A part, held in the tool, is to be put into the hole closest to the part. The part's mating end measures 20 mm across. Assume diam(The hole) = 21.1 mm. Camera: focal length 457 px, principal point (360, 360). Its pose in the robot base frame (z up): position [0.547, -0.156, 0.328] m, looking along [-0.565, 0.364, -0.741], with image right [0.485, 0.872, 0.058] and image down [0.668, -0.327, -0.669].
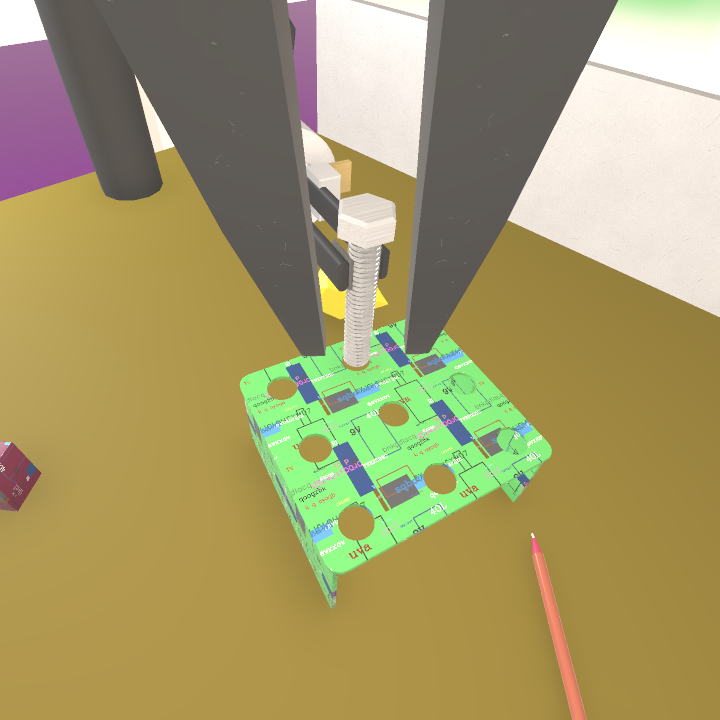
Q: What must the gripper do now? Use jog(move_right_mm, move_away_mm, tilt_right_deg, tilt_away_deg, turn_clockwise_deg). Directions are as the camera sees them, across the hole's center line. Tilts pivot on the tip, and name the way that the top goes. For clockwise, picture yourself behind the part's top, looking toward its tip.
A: jog(-0.1, 0.1, 0, 0, 0)

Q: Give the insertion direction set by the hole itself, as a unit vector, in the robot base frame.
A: [0.00, 0.00, -1.00]

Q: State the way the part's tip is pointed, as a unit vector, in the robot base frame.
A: [0.00, 0.00, -1.00]

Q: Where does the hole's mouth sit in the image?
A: (355, 360)

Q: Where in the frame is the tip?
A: (356, 357)

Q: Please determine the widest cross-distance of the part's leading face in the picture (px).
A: 24 px

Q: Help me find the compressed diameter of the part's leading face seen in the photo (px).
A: 18 px

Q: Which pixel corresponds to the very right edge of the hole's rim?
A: (369, 361)

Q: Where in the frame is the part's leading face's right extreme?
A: (368, 358)

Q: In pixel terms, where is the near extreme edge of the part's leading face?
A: (355, 366)

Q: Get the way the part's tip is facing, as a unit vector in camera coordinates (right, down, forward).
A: [-0.06, 0.67, 0.74]

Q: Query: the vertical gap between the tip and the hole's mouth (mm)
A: 3 mm

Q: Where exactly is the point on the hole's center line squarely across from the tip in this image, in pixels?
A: (356, 357)

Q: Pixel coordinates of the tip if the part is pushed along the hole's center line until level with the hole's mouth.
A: (355, 360)
